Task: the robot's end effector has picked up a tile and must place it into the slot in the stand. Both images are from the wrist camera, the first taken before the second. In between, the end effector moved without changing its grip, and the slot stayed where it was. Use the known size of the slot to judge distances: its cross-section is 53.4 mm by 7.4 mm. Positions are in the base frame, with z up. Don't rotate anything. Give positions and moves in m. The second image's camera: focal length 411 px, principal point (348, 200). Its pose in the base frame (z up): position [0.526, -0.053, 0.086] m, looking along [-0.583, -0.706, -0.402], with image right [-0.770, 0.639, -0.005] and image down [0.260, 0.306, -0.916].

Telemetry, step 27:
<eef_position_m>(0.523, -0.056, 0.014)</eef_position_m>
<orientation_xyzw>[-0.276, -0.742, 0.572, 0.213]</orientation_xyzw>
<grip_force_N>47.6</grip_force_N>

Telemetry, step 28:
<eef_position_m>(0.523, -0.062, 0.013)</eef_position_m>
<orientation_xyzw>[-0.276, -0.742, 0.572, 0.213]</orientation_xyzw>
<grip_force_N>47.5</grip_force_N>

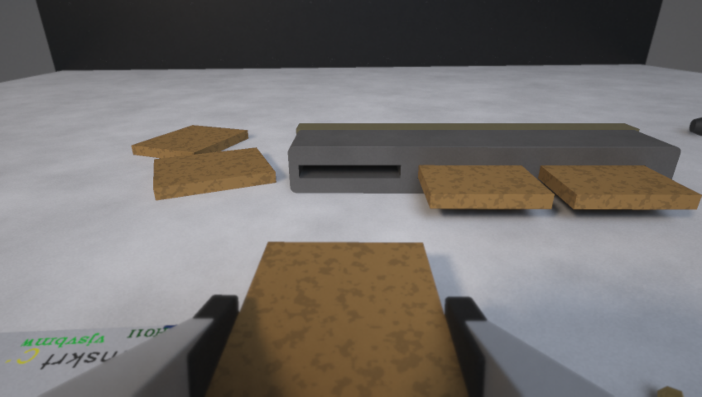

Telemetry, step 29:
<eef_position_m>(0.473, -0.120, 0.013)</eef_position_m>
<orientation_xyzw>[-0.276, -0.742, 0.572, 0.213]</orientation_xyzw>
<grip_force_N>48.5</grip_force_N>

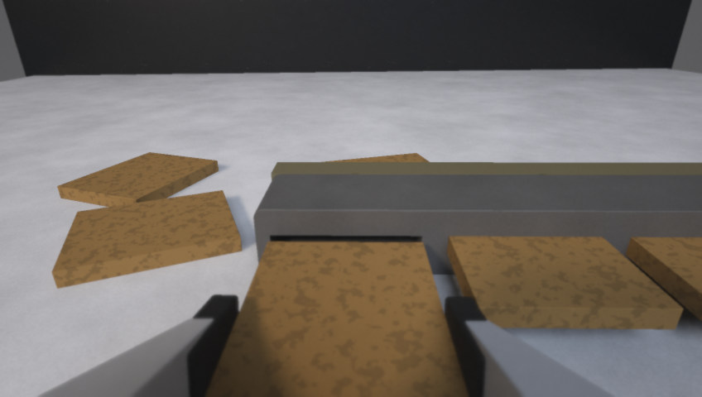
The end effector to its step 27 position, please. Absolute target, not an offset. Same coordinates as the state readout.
(0.523, -0.056, 0.014)
